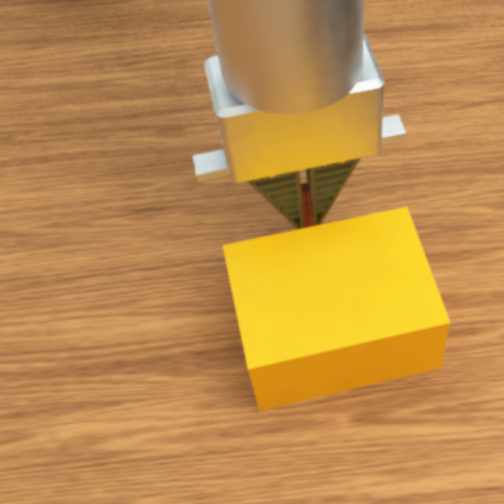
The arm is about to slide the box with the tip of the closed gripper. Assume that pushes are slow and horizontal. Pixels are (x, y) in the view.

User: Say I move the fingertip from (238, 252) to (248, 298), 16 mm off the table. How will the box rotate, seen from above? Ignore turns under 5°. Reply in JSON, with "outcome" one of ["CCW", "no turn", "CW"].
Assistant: {"outcome": "CCW"}
